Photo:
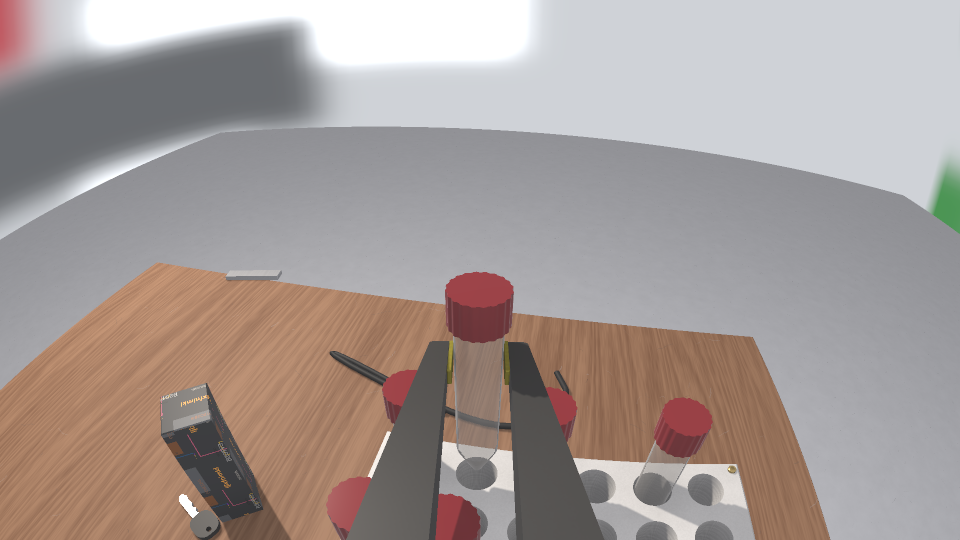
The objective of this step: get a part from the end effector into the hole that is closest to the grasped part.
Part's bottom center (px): (476, 466)
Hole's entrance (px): (476, 473)
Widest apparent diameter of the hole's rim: 42 px
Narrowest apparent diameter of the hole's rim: 33 px
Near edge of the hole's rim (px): (476, 490)
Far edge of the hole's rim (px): (476, 456)
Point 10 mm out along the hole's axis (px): (476, 461)
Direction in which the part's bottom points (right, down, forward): [-0.01, 0.87, 0.49]
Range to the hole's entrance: 21.8 cm
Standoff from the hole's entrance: 10.6 mm
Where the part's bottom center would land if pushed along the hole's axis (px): (476, 478)

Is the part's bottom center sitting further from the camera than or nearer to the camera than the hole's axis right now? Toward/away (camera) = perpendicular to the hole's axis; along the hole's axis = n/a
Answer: Nearer

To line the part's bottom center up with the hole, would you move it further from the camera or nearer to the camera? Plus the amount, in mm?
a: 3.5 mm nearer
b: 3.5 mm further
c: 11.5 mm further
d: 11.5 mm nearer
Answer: b

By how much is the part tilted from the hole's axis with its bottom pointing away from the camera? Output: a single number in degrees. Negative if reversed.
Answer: 0.0
